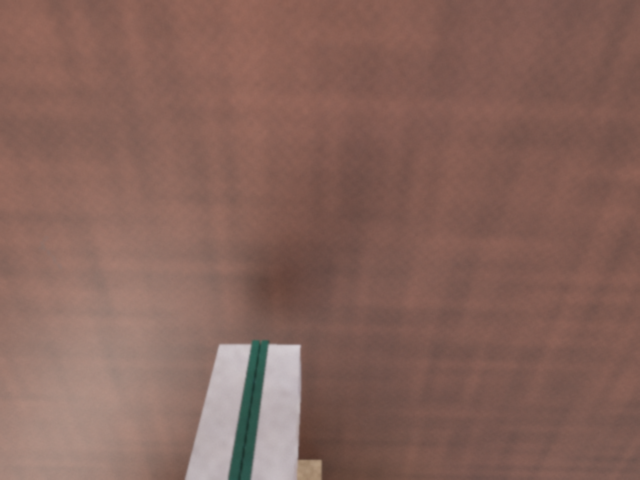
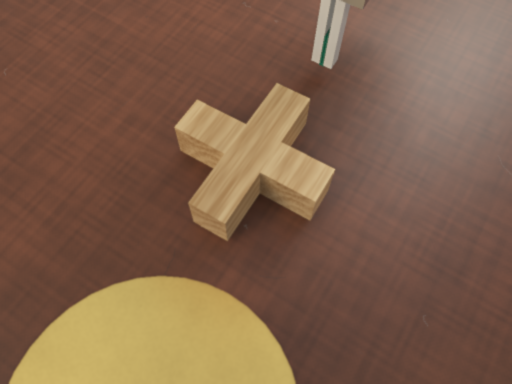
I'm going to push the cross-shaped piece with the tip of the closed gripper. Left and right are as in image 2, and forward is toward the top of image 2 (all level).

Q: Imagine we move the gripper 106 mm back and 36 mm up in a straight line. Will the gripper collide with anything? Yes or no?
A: No
